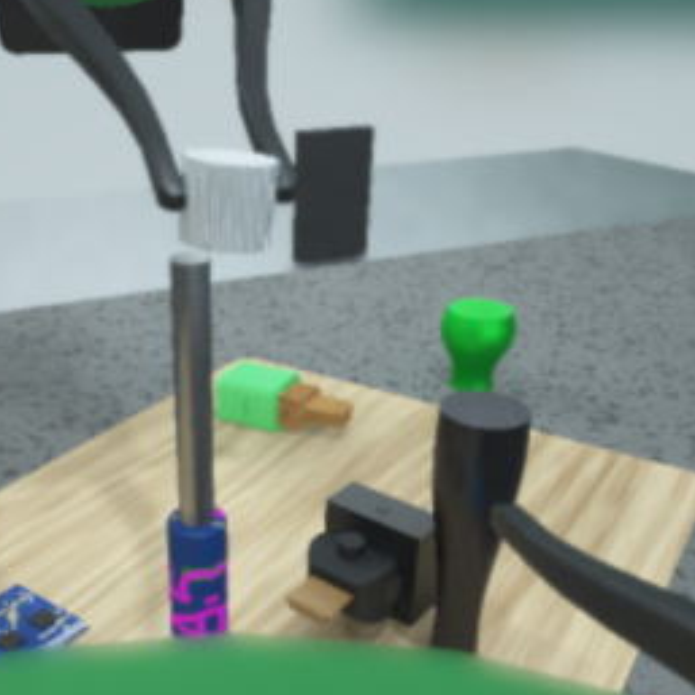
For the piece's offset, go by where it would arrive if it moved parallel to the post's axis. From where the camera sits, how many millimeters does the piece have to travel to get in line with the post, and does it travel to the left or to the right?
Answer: 6.4 mm, to the left
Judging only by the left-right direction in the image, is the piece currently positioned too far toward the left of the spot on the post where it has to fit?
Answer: No
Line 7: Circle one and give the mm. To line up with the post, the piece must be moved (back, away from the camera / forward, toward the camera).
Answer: Back, away from the camera, 5.5 mm
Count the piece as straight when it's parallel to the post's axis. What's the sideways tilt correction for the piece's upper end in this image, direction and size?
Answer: Left, 5°
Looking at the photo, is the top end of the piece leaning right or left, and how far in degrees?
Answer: Right, 5°
